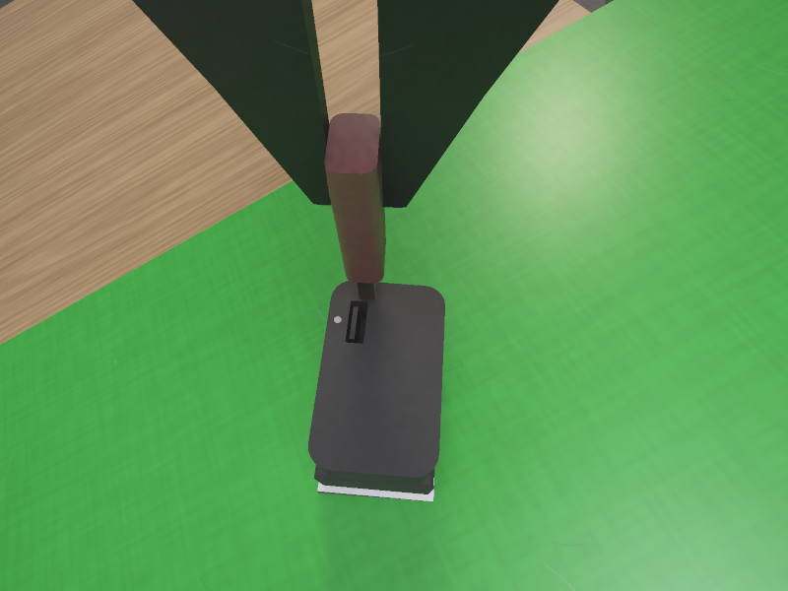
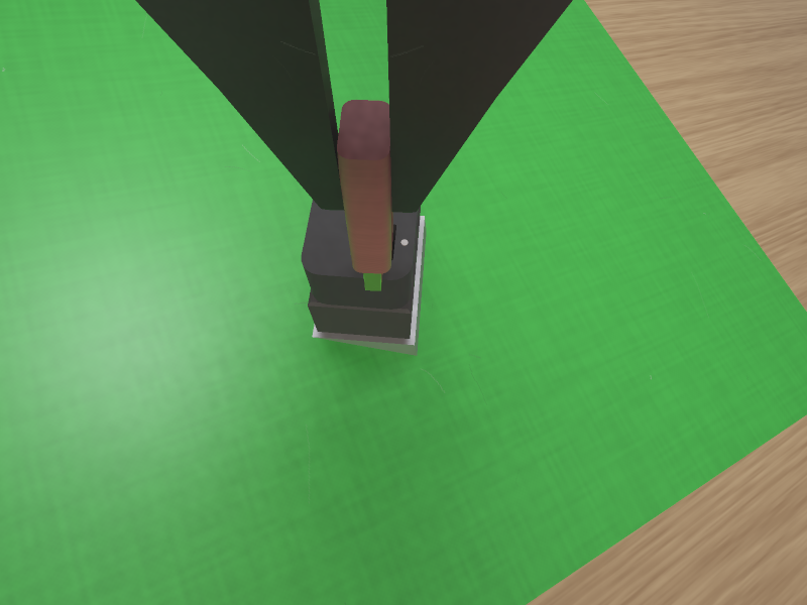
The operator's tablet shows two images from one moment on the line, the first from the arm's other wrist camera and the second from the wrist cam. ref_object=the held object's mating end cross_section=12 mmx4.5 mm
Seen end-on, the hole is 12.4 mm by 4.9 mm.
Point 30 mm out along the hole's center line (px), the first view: (348, 267)
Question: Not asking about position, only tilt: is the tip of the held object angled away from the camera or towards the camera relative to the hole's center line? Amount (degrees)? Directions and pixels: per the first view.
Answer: Towards, 1 deg
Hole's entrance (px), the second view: (386, 241)
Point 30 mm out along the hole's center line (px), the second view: (383, 172)
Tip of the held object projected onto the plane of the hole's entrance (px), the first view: (369, 284)
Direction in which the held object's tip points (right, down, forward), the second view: [-0.02, 0.43, 0.90]
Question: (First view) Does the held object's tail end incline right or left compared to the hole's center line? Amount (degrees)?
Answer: Left, 1 deg
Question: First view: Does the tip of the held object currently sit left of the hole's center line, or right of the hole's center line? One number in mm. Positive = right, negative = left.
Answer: 4.6
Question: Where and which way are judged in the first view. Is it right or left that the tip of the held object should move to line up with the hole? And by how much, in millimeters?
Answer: Left, 4.6 mm
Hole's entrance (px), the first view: (356, 321)
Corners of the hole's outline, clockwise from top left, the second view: (380, 223), (396, 224), (392, 260), (375, 259)
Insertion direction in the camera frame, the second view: [-0.01, 0.44, 0.90]
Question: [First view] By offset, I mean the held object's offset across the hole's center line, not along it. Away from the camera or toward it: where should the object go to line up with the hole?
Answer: Toward it
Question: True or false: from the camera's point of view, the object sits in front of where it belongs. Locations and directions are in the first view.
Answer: False
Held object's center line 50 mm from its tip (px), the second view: (365, 140)
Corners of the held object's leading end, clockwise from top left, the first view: (362, 261), (377, 262), (375, 300), (359, 299)
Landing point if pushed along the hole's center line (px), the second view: (375, 276)
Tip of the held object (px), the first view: (368, 280)
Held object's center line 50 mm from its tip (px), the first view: (354, 153)
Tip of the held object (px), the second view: (374, 271)
